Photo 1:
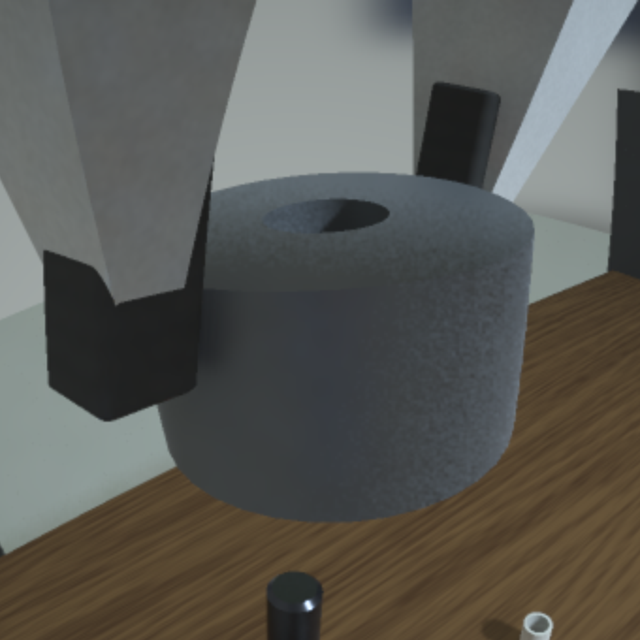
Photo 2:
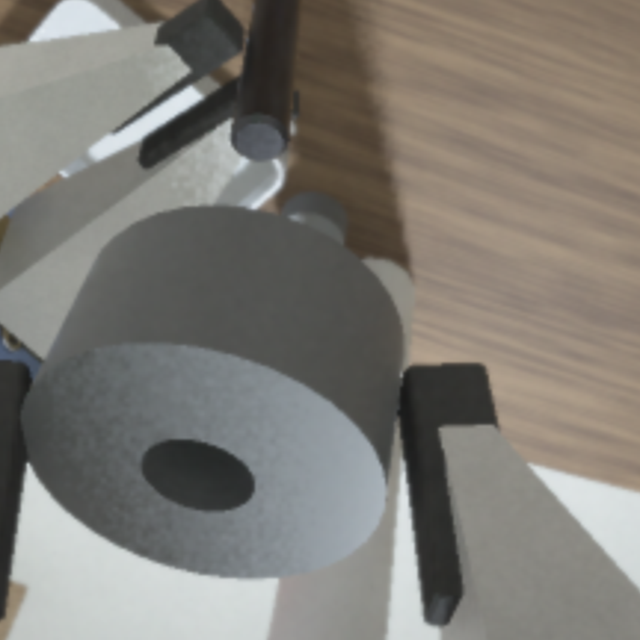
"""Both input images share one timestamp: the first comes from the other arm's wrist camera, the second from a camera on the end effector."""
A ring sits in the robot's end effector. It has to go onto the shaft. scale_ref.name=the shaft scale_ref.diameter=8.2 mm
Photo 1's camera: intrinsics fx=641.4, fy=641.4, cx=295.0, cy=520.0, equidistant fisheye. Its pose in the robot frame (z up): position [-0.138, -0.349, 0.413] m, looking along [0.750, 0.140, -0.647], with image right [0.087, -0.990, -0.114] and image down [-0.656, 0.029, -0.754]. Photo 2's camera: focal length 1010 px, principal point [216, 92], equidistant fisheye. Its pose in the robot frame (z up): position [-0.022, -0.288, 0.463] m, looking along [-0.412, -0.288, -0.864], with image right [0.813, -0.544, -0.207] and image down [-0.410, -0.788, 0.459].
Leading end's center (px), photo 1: [338, 405]
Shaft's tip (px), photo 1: [294, 587]
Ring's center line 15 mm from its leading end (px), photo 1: [330, 276]
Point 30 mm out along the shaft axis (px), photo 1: [300, 400]
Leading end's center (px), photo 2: [240, 334]
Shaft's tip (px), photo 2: [259, 142]
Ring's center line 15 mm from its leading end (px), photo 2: [211, 430]
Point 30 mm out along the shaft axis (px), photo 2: [238, 298]
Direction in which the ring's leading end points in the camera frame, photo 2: [0.22, -0.50, 0.84]
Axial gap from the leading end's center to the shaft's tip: 31.1 mm
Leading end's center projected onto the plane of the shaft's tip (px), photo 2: [261, 170]
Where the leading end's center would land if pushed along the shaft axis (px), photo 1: [324, 601]
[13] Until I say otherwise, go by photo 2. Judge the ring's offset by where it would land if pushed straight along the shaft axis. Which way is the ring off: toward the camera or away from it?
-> Away from the camera, 4.9 mm.
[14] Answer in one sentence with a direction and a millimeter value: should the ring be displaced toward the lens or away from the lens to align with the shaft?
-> It should be displaced 4.9 mm toward the lens.
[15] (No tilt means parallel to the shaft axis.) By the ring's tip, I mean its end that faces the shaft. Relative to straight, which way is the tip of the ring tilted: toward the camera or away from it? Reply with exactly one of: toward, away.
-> away
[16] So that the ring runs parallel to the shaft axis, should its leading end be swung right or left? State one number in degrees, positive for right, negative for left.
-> -6.4
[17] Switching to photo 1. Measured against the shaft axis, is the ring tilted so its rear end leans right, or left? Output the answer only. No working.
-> Left
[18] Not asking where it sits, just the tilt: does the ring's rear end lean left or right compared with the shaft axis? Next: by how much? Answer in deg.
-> Left, 6.1°
